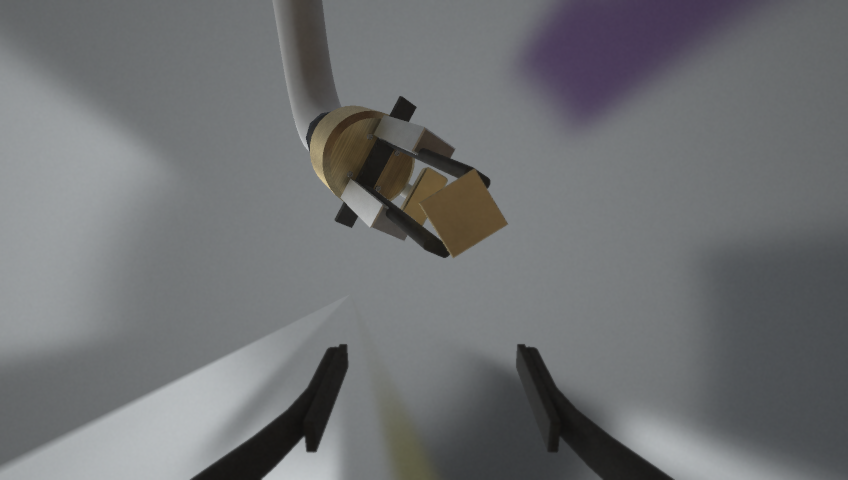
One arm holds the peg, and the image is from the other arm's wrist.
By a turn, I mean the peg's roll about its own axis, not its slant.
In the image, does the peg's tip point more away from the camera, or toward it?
Toward
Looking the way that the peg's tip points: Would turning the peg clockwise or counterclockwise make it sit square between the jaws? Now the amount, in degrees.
29 degrees clockwise
